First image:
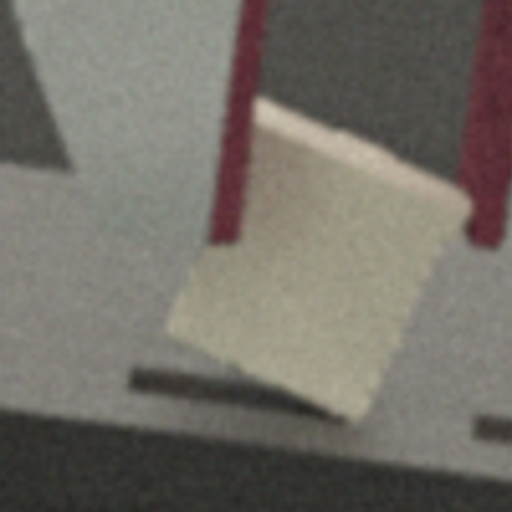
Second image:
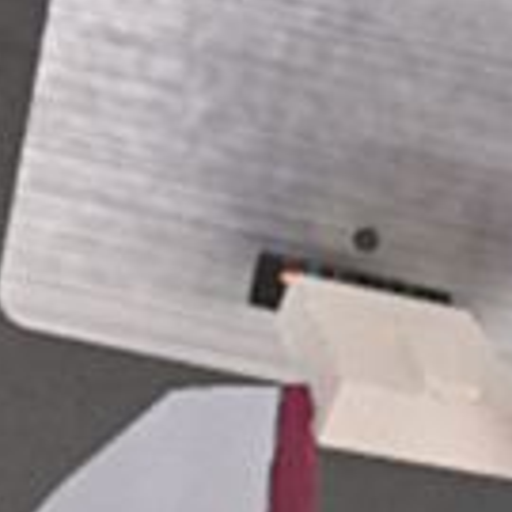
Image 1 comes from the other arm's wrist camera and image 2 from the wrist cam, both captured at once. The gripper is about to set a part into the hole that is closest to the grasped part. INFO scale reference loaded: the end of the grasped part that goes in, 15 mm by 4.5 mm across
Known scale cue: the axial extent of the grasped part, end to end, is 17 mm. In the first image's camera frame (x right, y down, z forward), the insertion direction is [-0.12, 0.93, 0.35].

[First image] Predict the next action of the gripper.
Tilt the part's tail end 15.4 degrees to the left, pivoting on its leading end. Roll it 6.1 degrees anticlockwise, as seen from its tail end. Move the part 2 mm to the left. Then guide it straight in.

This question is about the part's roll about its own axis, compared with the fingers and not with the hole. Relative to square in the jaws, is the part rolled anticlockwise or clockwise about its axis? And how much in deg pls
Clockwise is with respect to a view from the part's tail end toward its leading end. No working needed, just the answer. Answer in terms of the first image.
Clockwise, 22.7 degrees

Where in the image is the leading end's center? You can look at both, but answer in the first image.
(266,369)

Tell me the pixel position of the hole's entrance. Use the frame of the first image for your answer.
(237,393)

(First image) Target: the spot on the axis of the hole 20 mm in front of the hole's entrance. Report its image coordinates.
(271,124)

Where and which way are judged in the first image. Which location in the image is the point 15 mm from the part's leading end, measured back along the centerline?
(349,183)

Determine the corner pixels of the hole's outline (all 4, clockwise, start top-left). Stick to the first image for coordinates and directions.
(132,365), (347,395), (344,422), (124,391)

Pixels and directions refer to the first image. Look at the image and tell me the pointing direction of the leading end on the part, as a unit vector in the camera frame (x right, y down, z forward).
[-0.38, 0.86, 0.34]

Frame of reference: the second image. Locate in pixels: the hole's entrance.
(349,299)

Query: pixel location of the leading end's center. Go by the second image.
(372,316)

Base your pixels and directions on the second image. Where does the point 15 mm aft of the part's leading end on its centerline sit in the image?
(430,416)

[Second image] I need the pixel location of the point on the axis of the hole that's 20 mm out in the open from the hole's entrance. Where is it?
(348,423)

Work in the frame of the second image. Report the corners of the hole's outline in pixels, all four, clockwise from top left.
(259,249), (453,293), (437,348), (245,305)

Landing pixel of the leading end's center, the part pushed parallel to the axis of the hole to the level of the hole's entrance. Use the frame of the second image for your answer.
(372,305)

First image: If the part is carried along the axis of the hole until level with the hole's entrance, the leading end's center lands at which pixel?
(263,397)

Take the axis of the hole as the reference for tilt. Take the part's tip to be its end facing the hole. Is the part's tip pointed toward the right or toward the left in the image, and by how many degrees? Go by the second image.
Toward the left, 15.0°
